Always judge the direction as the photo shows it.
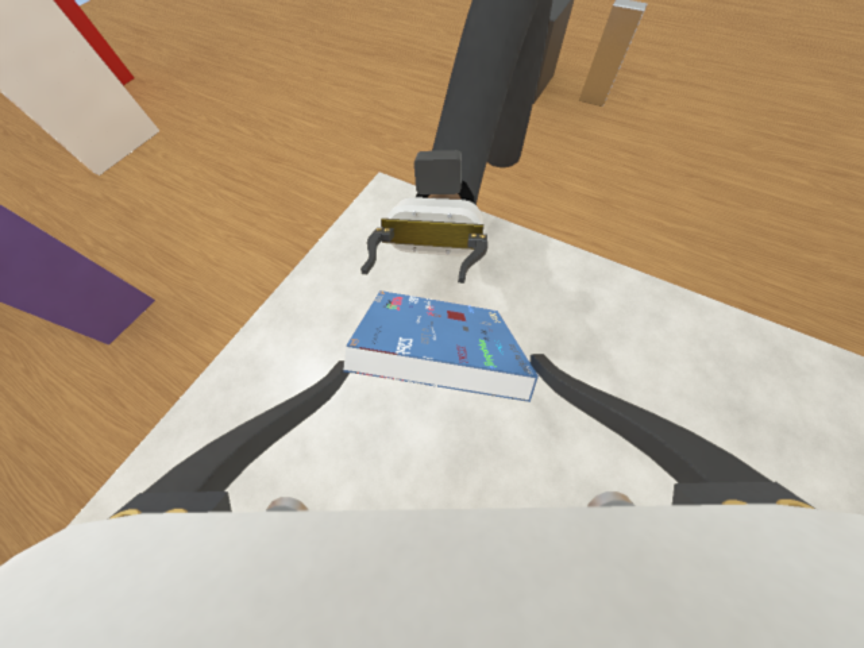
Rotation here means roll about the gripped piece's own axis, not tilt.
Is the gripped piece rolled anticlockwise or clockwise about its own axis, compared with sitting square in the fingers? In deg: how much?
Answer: Clockwise, 13°
